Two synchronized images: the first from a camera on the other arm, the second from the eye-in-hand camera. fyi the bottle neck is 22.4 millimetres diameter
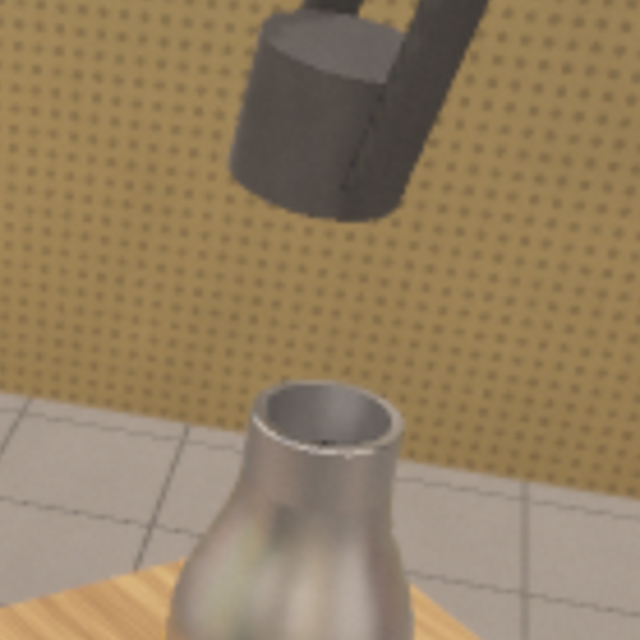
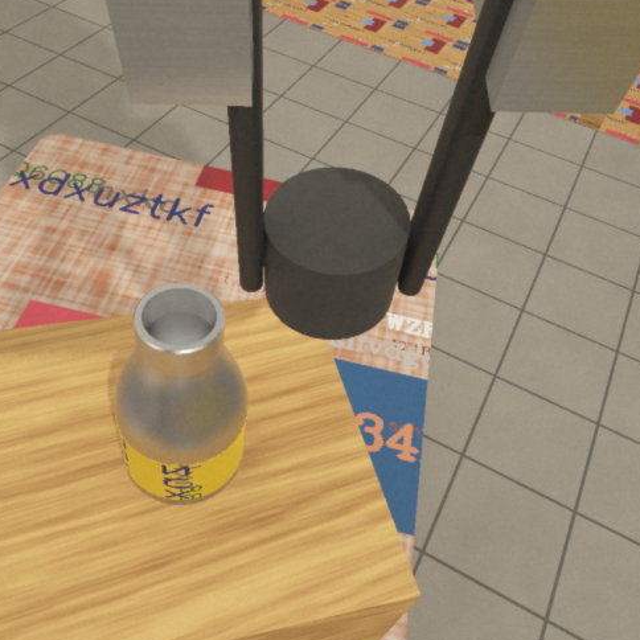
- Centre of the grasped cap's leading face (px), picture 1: [313, 181]
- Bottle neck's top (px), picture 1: [327, 413]
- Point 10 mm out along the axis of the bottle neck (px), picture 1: [339, 350]
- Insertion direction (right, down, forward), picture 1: [-0.05, 0.82, 0.57]
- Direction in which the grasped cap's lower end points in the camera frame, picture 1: [-0.15, 0.77, 0.62]
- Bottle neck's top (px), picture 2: [179, 315]
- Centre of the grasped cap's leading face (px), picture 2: [328, 287]
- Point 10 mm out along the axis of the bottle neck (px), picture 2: [178, 287]
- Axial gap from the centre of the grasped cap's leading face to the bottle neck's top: 2.2 cm
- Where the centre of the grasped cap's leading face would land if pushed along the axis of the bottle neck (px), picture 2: [313, 349]
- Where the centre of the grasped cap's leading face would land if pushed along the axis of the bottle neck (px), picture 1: [292, 313]
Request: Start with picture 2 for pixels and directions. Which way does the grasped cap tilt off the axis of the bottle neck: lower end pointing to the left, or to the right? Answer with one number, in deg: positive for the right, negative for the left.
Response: 5
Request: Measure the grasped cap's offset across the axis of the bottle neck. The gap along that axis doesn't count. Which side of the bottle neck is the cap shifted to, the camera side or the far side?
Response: The camera side, 6 mm.
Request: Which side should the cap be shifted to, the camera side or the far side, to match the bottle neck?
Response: The far side, 6 mm.
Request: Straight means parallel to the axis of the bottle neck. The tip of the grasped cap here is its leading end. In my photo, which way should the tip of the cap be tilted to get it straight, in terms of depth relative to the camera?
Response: Toward the camera
